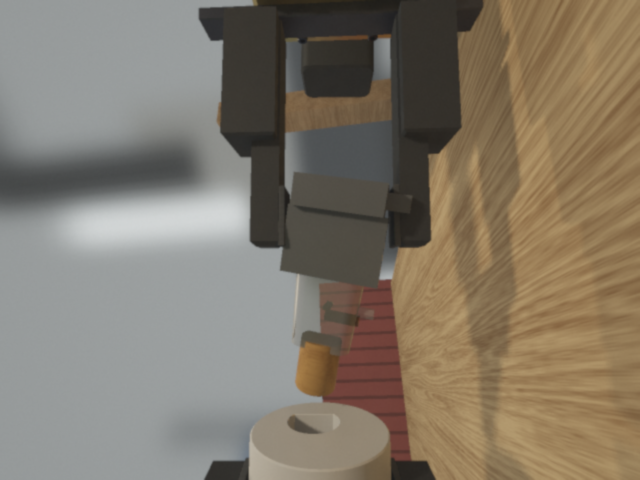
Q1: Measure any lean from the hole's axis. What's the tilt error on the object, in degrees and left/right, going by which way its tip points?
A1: 8° left
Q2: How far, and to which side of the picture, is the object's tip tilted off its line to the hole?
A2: 8° to the left
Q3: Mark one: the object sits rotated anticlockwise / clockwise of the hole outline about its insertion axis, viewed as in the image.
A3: clockwise
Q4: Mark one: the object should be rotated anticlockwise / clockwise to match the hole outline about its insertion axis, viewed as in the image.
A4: anticlockwise
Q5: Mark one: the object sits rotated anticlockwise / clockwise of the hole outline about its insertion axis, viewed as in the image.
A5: clockwise
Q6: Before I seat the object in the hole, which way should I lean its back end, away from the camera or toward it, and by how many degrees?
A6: Away from the camera, by 12 degrees.
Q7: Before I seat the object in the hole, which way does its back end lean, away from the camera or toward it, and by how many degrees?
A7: Toward the camera, by 12 degrees.
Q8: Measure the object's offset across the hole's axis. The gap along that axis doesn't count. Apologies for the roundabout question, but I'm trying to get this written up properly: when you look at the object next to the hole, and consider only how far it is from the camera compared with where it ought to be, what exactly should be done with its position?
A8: Move it closer to the camera
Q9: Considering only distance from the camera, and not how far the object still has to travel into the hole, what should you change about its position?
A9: Move it closer to the camera
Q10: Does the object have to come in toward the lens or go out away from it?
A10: in
